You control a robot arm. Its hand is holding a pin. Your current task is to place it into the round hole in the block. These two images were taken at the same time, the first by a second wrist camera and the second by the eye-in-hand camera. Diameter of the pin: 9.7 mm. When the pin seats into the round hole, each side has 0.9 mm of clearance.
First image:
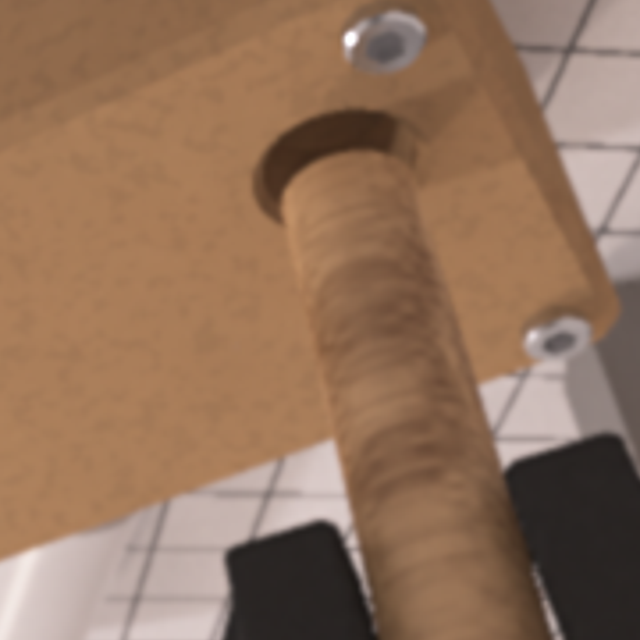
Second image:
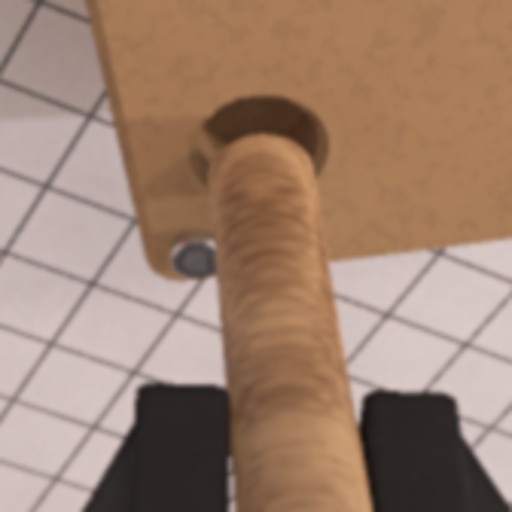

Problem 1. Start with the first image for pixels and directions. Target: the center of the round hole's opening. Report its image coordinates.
x=342, y=173
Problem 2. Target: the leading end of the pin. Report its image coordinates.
x=348, y=197
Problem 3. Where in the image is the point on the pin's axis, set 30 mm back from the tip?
x=448, y=574
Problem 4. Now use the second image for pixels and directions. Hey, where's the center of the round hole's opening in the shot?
x=258, y=149
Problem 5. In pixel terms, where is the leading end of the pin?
x=260, y=175
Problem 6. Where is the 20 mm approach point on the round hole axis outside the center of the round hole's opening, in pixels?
x=278, y=307
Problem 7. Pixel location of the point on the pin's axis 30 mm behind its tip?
x=293, y=438
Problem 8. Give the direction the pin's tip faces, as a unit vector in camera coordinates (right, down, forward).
[0.00, -0.51, 0.86]
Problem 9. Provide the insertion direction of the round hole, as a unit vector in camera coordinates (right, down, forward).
[0.00, -0.52, 0.85]
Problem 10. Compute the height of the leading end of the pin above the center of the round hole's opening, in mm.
3 mm
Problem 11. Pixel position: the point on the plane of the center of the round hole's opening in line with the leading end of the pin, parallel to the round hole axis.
x=258, y=154
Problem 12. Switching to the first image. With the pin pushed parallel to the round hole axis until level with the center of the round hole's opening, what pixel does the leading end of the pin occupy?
x=341, y=168
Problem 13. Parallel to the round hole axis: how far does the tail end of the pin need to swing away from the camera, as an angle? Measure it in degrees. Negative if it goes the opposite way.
-0.8
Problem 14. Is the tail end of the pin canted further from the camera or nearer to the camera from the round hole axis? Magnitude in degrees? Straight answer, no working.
further, 0.8°
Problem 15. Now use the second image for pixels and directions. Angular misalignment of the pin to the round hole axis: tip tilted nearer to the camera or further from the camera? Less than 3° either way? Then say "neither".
neither
